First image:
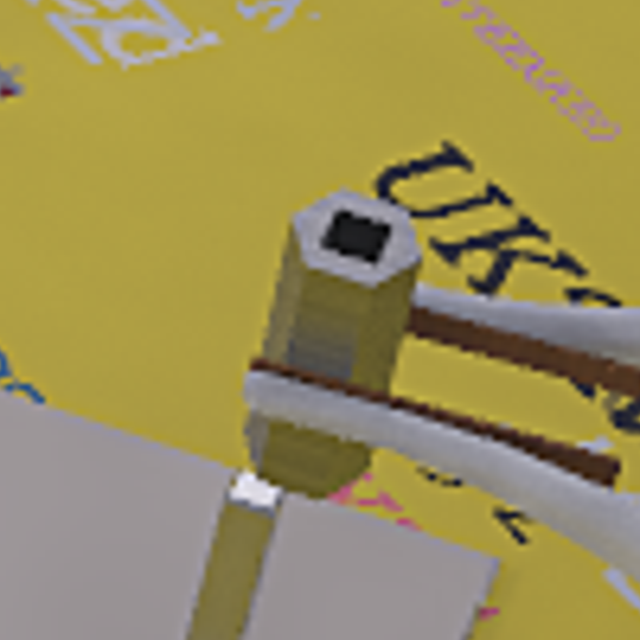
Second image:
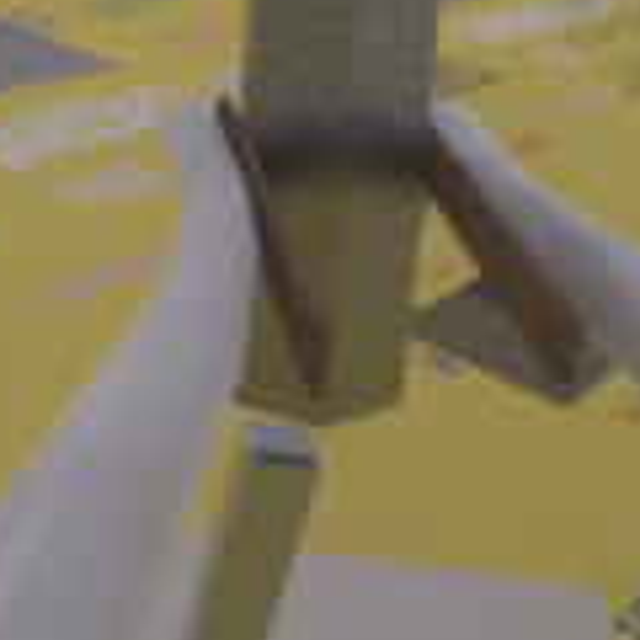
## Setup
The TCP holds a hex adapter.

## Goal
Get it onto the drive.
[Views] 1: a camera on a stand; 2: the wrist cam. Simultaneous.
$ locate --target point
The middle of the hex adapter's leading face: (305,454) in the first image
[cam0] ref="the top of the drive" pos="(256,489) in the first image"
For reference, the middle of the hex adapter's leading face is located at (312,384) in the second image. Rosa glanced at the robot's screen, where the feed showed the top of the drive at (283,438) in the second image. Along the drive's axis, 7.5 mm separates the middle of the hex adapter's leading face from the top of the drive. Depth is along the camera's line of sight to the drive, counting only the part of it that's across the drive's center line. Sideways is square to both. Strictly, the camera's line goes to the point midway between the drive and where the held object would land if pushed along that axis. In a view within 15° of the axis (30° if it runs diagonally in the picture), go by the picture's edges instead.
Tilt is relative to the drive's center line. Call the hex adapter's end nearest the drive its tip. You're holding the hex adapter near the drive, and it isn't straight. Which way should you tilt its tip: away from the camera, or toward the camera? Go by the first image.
toward
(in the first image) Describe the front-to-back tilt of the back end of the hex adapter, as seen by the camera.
Leaning toward the camera
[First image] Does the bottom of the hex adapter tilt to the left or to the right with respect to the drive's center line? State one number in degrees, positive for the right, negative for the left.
2
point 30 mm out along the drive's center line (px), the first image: (309,294)
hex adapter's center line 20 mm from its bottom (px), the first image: (331,342)
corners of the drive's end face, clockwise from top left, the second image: (250,418), (310,427), (317,459), (255,449)
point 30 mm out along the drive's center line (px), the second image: (376,99)
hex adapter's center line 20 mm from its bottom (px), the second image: (330,143)
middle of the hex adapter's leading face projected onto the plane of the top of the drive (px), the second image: (288,465)
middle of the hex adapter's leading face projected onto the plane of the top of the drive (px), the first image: (292,501)
